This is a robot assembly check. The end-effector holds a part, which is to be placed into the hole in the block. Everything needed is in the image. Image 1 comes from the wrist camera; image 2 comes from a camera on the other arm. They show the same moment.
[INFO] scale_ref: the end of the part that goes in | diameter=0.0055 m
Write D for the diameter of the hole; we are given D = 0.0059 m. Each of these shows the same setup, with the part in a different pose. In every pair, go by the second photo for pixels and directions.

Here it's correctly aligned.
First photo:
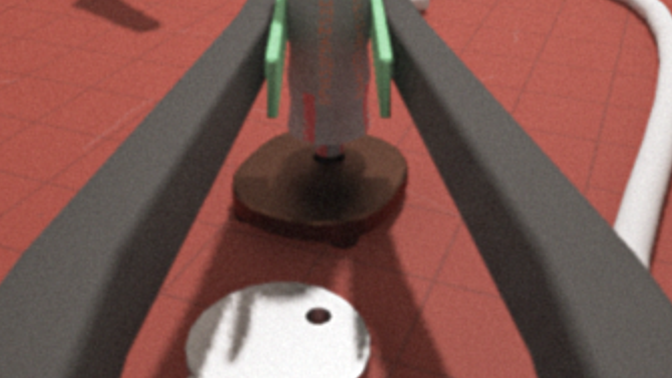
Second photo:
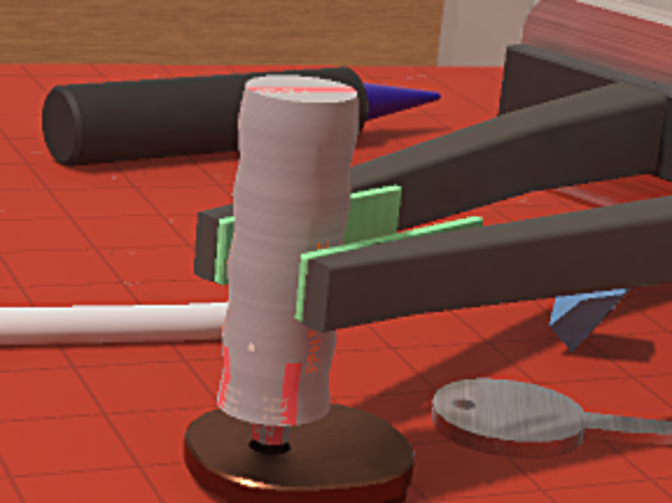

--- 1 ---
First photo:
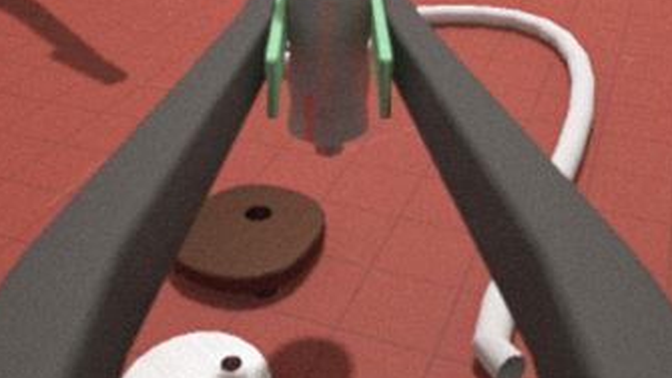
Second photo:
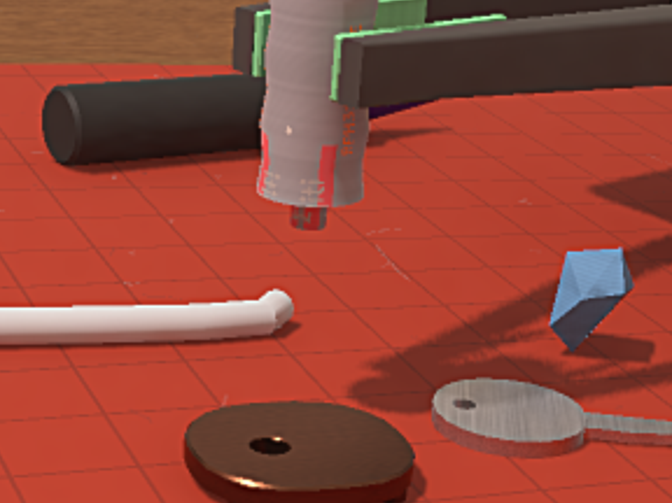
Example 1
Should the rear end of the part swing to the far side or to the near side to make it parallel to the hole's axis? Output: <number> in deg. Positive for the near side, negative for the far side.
0

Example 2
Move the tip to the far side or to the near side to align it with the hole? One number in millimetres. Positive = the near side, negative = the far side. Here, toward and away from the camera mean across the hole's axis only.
24.5

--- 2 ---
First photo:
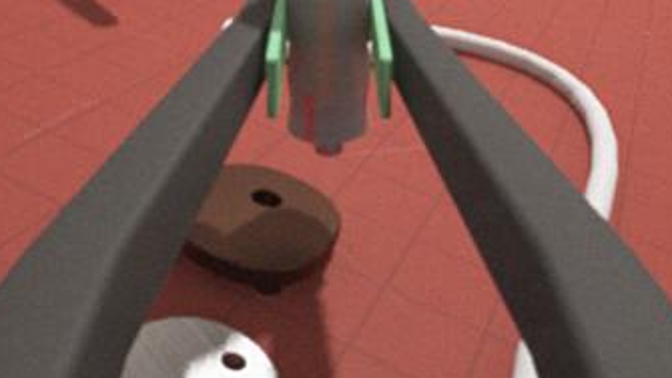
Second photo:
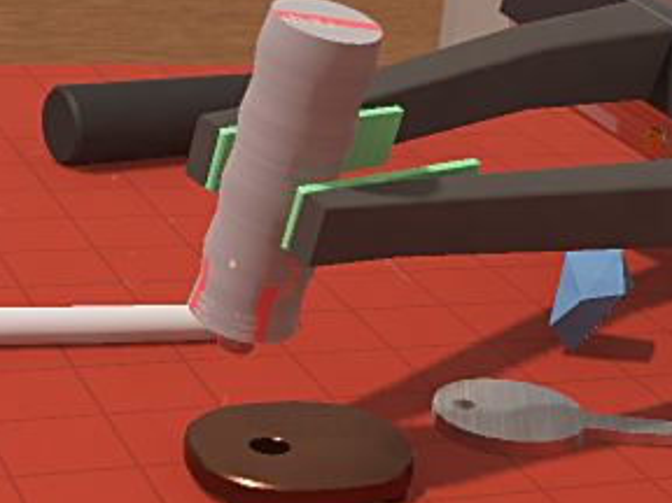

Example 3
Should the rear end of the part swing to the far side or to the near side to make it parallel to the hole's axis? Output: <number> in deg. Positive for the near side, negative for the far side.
-9

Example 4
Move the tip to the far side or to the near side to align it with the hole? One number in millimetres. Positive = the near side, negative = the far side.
6.6

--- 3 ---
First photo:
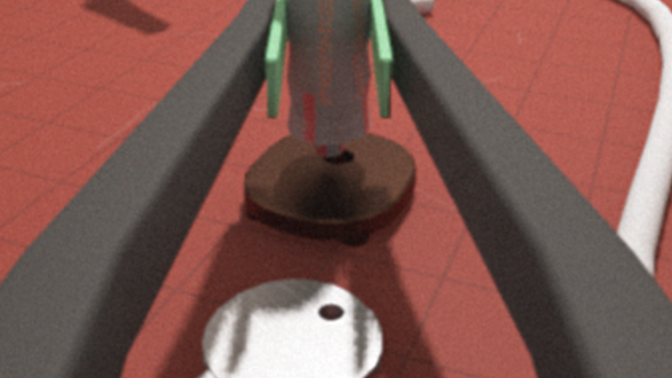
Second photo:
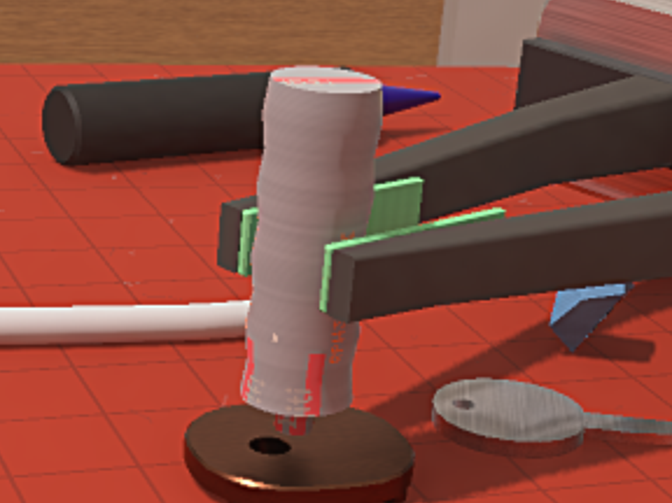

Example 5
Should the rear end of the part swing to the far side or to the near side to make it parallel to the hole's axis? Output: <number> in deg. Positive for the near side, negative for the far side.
0

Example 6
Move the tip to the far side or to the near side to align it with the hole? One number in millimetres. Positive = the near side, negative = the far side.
0.6

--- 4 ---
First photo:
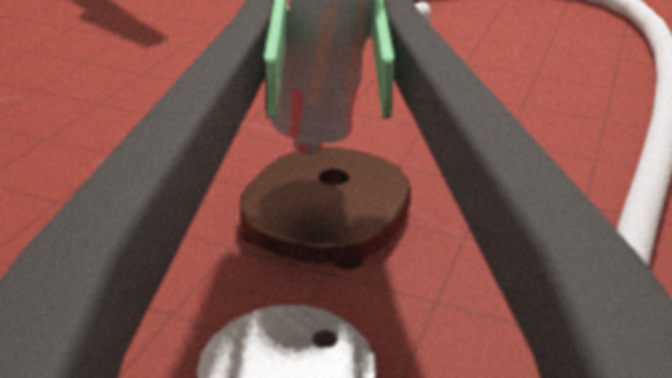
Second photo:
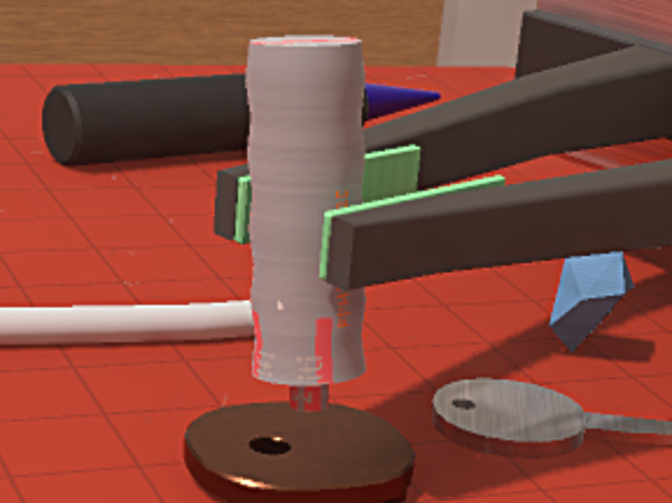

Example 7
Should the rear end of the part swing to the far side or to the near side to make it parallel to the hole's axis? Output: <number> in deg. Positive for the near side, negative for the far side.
7

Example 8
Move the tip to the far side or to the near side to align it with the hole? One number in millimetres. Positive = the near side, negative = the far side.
-1.8

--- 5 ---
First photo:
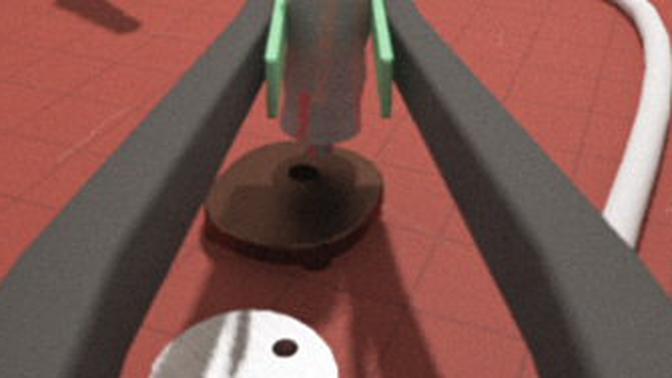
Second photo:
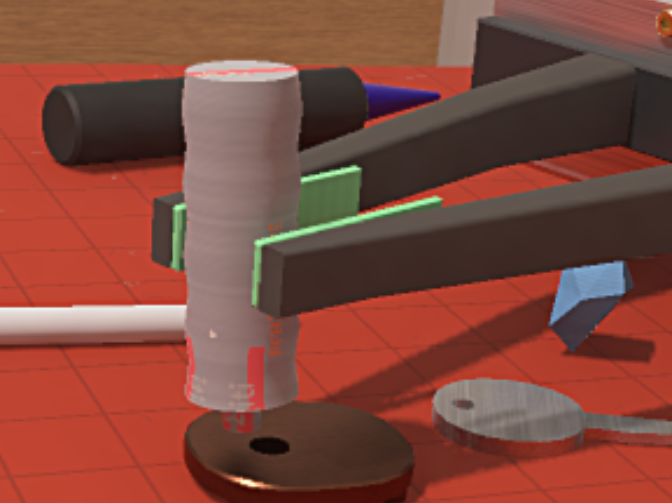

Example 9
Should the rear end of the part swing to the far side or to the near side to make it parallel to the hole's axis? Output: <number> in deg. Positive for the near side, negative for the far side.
2

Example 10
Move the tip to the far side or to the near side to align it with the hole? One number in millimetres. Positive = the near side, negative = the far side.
-0.4
